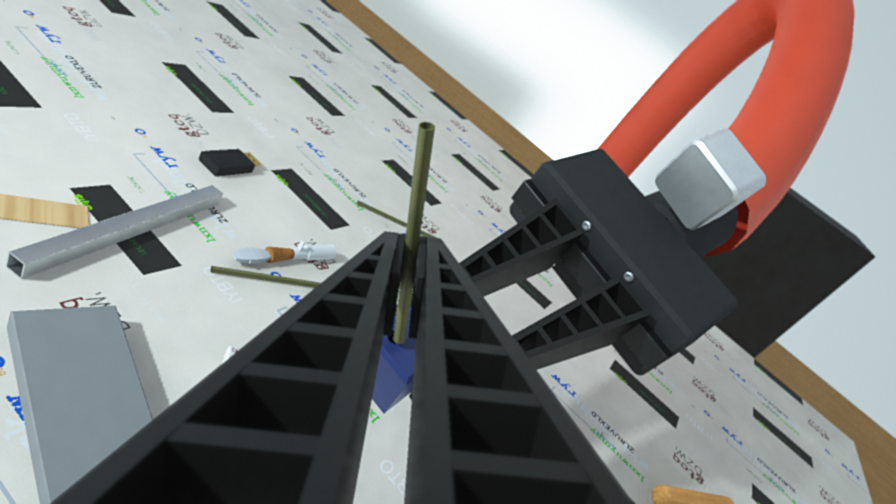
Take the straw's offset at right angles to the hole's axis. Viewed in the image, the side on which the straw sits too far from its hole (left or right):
Right

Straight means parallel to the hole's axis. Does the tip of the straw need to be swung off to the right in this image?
No.

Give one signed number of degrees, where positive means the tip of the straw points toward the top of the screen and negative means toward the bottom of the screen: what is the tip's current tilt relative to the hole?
-13.7

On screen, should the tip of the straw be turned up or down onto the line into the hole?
up

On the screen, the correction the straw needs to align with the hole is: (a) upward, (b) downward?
(a) upward

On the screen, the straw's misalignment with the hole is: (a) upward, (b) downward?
(b) downward

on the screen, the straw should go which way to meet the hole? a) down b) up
b
